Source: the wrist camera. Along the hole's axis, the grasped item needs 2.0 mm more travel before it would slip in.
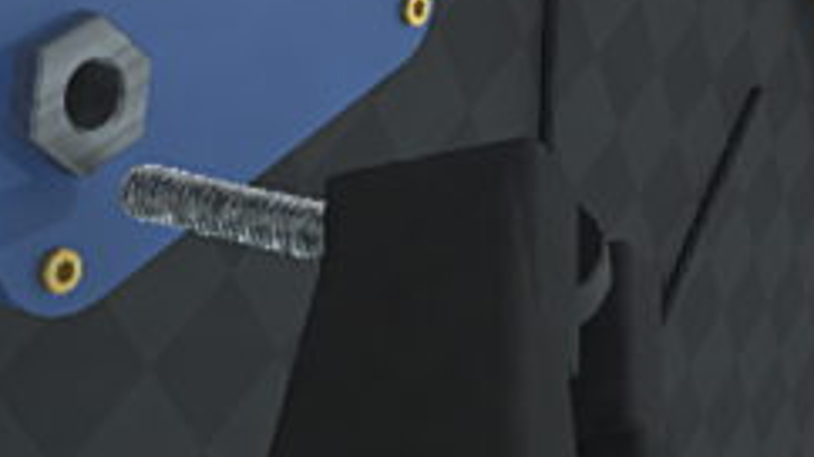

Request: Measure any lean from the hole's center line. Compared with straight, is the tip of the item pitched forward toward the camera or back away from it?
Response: The tip is pitched forward toward the camera.
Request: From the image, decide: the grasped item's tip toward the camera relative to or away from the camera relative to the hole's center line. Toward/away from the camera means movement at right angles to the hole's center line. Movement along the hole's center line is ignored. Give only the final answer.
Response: away
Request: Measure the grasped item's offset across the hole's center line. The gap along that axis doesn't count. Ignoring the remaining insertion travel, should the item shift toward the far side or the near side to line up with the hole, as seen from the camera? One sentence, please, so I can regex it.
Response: It should shift toward the near side.
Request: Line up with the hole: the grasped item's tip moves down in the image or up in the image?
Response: up
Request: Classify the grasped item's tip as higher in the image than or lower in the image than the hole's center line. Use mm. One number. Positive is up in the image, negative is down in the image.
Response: -7.1
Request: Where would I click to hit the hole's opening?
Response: (95, 96)
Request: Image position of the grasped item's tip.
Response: (138, 190)
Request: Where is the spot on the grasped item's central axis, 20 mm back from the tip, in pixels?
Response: (317, 231)
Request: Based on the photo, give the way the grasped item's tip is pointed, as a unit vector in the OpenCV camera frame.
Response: [-0.87, -0.17, 0.47]
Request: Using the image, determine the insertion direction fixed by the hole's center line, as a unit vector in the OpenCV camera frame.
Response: [-0.85, -0.17, 0.50]
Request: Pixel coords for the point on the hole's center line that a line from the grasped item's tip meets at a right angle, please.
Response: (112, 100)
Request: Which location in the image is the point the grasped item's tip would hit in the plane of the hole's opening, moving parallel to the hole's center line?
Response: (122, 186)
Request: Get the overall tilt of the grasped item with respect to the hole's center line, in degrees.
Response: 2 degrees
